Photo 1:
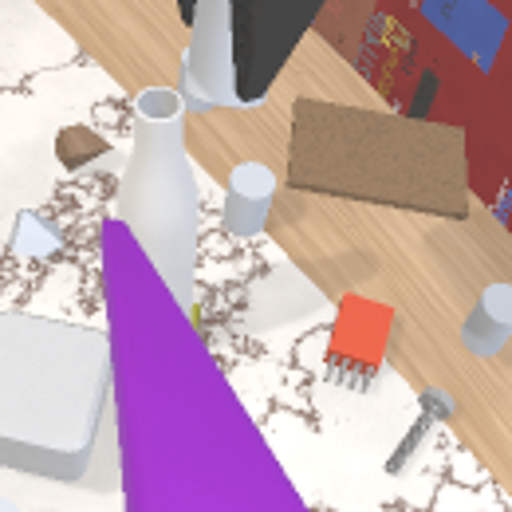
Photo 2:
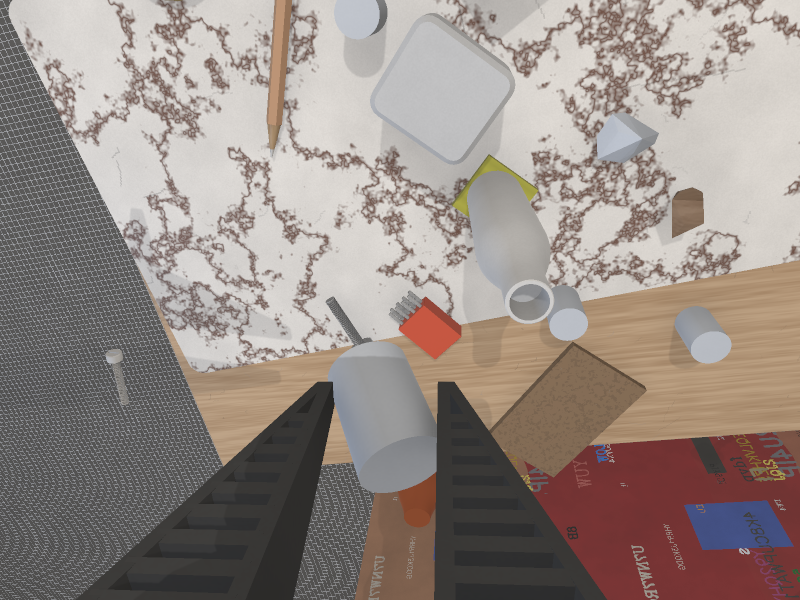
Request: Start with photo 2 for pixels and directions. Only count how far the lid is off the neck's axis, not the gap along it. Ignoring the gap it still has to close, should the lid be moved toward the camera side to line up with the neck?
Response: No
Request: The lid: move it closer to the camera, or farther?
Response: Farther
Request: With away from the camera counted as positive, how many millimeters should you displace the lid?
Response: 7 mm
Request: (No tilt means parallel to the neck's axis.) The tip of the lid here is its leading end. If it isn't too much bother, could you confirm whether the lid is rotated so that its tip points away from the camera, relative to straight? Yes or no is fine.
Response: No
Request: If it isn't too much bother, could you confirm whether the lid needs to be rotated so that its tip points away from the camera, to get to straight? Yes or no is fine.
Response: Yes
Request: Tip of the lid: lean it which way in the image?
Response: Right
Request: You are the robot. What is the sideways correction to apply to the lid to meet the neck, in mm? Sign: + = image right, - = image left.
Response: +43 mm
